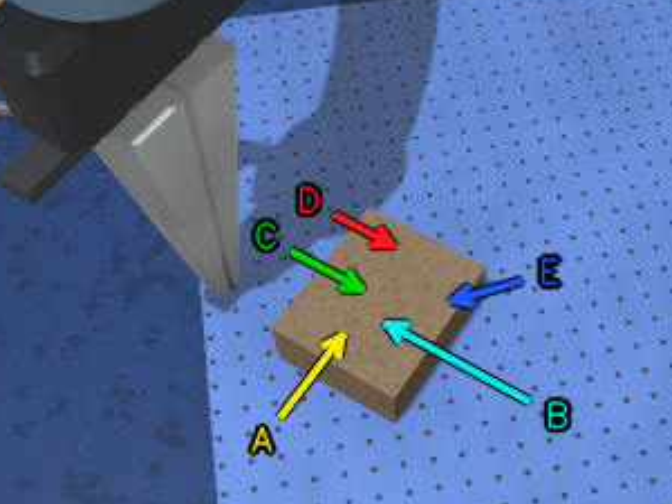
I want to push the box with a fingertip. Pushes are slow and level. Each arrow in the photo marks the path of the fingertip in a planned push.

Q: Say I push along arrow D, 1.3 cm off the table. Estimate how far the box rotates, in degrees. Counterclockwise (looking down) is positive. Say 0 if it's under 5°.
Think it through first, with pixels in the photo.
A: The push goes from (335, 215) to (392, 244).
In the photo, it goes mostly right.
The center of mass is at (381, 312).
The push's line passes above the center of mass.
Pushing right, above the center of mass, turns it clockwise.
Answer: -17
